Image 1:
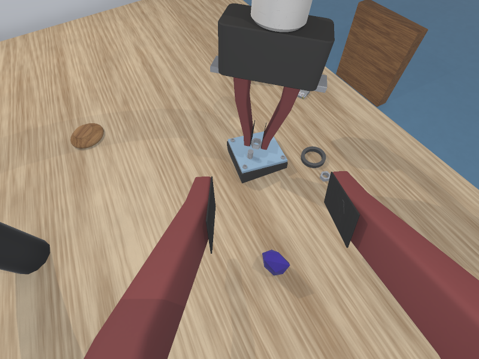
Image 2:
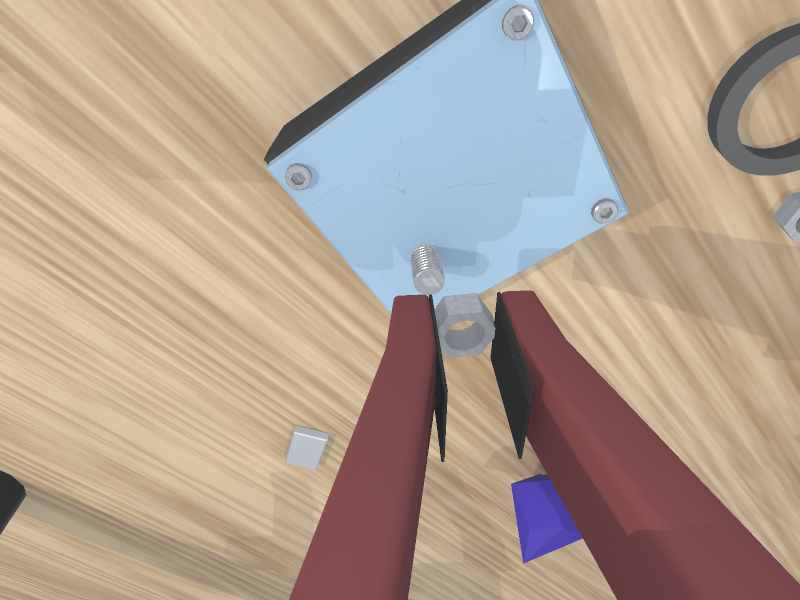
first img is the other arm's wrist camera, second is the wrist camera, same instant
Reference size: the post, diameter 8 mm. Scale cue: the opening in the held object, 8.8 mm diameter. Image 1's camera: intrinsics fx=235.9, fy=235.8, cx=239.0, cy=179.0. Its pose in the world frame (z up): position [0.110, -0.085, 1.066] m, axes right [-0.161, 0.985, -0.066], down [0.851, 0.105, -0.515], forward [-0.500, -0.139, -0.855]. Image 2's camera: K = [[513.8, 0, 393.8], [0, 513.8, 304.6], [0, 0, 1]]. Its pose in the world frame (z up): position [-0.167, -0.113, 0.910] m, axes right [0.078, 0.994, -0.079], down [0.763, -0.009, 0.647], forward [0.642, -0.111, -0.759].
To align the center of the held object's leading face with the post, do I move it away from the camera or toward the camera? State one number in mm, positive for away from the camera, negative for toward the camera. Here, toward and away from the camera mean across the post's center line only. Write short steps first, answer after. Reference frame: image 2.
Image 2: leading end at [459, 315], post at [429, 282]
Image 1: leading end at [255, 145], post at [250, 151]
Let g be the gap along the axis, d the offset away from image 2's camera, and s the offset to the right in image 2
s ≈ 5.3 mm
In image 2 it looks 8.7 mm out along the axis: 0.56 g + 0.83 d - 0.03 s = 8.7
In image 1 it looks 8.8 mm out along the axis: 0.66 g - 0.74 d + 0.1 s = 8.8
Solving: g = 13.9 mm, d = 1.3 mm
So: -1.3

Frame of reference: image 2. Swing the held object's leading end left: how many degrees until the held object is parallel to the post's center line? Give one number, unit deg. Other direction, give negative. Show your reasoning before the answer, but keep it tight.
Leading end at [459, 315]
10 mm back along its center line: [467, 346]
If it were straight, that would be at [466, 344]
The difference has a component of 1.4 px right
At about 4.73 px/mm, that's 1.4 / 4.73 = 0.3 mm
Its rear end leans asin(0.3 / 10) = 2° that way, so its leading end points left
So: -2
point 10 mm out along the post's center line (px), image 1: [251, 146]
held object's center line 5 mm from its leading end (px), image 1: [256, 142]
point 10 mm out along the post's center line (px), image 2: [433, 306]
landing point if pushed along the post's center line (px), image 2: [451, 282]
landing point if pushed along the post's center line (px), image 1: [254, 152]
